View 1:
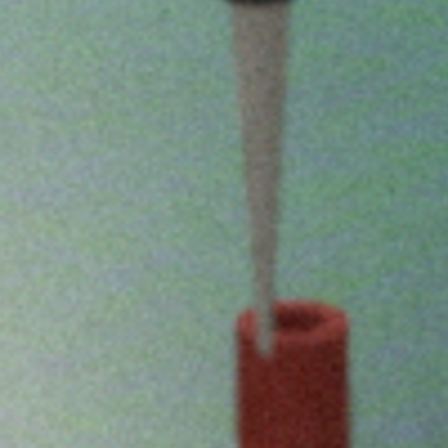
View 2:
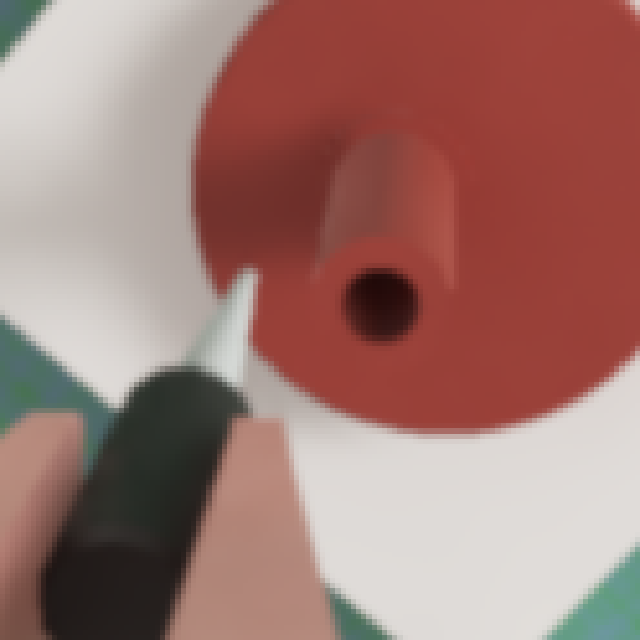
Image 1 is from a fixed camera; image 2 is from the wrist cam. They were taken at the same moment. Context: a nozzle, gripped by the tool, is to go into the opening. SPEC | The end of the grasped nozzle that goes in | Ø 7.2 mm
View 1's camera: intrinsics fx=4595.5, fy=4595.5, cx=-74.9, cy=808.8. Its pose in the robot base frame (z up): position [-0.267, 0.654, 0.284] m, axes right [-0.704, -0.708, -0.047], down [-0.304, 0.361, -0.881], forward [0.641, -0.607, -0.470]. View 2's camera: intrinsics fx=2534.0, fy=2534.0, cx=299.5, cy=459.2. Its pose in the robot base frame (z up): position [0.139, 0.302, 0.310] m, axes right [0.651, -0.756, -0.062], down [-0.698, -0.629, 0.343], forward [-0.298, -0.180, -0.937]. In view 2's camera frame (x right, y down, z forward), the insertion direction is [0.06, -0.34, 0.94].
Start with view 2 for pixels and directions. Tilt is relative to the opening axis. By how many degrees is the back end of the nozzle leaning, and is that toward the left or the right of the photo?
2°, toward the left.
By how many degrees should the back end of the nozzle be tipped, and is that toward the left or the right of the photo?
2°, toward the right.
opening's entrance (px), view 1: [292, 321]
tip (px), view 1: [265, 352]
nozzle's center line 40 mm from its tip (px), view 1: [260, 34]
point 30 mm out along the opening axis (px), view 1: [289, 86]
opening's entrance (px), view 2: [380, 305]
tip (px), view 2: [247, 277]
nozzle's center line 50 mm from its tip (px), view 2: [179, 449]
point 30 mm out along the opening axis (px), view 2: [369, 404]
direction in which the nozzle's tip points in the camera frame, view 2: [0.09, -0.34, 0.94]
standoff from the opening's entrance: 1 mm
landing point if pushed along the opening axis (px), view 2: [248, 273]
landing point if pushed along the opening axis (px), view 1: [265, 363]
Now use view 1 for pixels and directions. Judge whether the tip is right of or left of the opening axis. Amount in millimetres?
left, 3 mm
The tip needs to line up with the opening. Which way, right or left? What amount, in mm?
right, 3 mm
